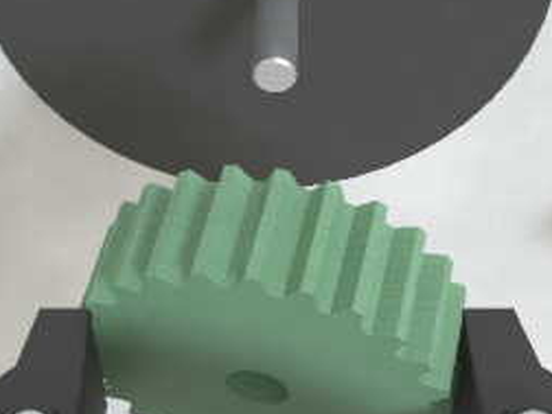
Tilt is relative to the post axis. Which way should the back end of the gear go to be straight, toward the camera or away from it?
Toward the camera, by 3°.
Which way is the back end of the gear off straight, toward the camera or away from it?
Away from the camera, by 3°.
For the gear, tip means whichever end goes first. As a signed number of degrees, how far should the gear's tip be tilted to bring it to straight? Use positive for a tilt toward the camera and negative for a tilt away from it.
-3°
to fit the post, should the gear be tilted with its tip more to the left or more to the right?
left
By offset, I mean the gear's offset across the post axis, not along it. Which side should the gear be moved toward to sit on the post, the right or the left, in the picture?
left
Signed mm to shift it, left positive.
2.1 mm
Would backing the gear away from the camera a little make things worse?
No
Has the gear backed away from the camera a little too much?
No
